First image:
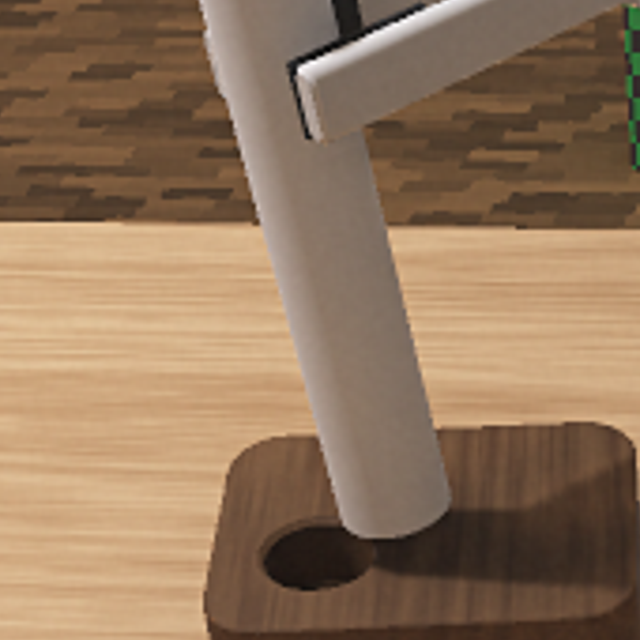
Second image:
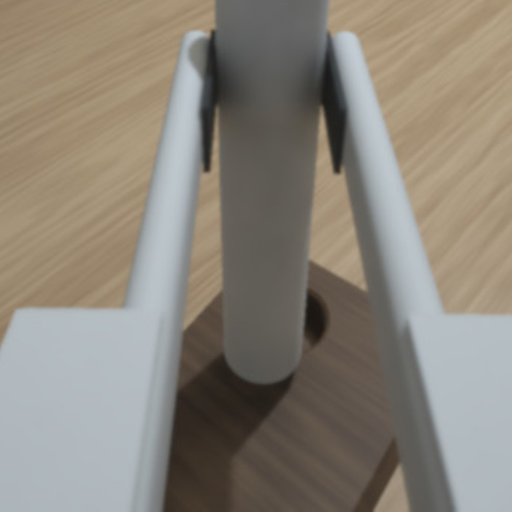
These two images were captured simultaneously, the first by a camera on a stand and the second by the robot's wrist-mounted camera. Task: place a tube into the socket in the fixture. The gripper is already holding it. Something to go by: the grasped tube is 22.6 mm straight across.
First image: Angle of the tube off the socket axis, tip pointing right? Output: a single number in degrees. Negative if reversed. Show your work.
Tip at [396, 506]
50 mm back along its center line: [340, 290]
If it were straight, that would be at [368, 293]
The difference has a component of 27.1 px left
At about 5.27 px/mm, that's 27.1 / 5.27 = 5.1 mm
Its rear end leans asin(5.1 / 50) = 6° that way, so its tip points right
So: 6

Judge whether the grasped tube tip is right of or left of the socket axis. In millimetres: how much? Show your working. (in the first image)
Tip at [396, 506], socket at [319, 552]
Gap along the axis ≈ 8.5 mm
Pushed straight in, it lands at [400, 540]
Its miss has a component of 82.0 px right
Scale that way ≈ 4.92 px/mm
Offset = 82.0 / 4.92 = 16.7 mm
So: 16.7 mm right

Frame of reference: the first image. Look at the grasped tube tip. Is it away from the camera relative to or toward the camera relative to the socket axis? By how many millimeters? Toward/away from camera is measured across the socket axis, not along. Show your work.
The first image: tip at [396, 506], socket at [319, 552]
The second image: tip at [262, 346], socket at [289, 317]
Let g be the gap along the axis, d the offset away from the first image's camera, and s the offset to the right in the first image
s ≈ 16.7 mm
In the first image it looks 6.8 mm out along the axis: 0.81 g + 0.59 d - 0.01 s = 6.8
In the second image it looks -7.1 mm out along the axis: 0.55 g - 0.45 d - 0.7 s = -7.1
Solving: g = 8.5 mm, d = 0.2 mm
So: 0.2 mm away

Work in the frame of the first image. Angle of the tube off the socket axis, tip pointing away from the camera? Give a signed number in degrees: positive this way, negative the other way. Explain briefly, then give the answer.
If it were straight, the tube would be seen about 55° from end-on
It's seen about 58° from end-on
Its rear end leans 58 - 55 = 3° away from the camera, so its tip points toward the camera
So: -3
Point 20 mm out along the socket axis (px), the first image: [306, 471]
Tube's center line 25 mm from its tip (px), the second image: [264, 289]
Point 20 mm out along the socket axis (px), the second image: [285, 278]
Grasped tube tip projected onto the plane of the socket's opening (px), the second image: [265, 362]
